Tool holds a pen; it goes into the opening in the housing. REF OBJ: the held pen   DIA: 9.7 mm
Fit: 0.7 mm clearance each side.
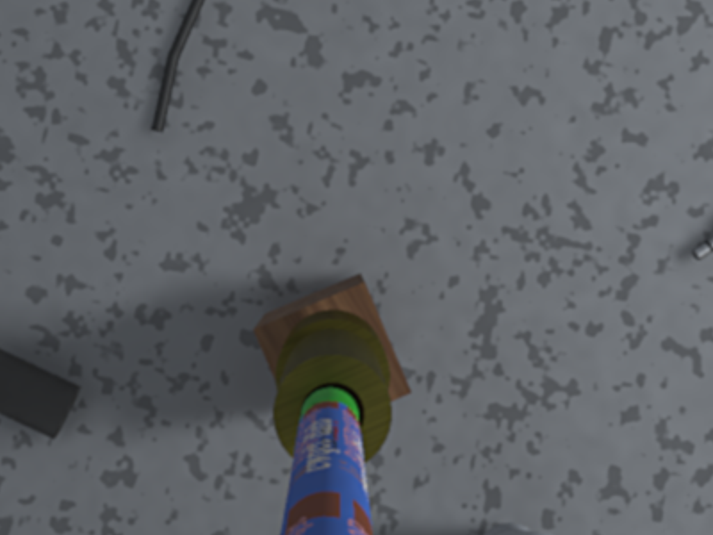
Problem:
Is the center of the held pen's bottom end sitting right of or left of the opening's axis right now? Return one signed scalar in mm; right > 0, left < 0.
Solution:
-1

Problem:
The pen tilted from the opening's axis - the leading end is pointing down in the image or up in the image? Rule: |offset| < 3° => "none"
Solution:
none

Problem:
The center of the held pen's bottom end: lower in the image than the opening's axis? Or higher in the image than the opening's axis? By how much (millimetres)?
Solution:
0 mm

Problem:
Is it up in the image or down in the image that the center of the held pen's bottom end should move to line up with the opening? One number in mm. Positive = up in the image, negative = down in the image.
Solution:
0

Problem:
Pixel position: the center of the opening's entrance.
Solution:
(332, 414)

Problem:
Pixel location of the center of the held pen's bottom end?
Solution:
(329, 415)

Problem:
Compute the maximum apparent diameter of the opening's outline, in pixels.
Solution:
64

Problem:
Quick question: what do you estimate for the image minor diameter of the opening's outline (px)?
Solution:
63

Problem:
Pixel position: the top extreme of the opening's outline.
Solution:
(332, 382)

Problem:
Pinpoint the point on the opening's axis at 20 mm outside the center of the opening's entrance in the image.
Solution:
(332, 438)

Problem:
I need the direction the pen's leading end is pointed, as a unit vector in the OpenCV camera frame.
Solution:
[-0.04, -0.02, 1.00]

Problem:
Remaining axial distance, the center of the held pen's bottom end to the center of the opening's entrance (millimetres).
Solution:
Can't tell exactly from nearly end-on: about 0 to 13 mm. A look from the side would help.

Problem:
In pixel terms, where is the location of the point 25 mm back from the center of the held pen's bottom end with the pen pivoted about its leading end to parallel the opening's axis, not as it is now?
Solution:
(329, 447)

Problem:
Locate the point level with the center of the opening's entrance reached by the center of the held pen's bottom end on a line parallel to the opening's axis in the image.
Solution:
(329, 413)

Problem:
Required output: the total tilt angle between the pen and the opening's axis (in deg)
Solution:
0.1

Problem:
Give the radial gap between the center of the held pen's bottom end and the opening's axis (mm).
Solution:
1
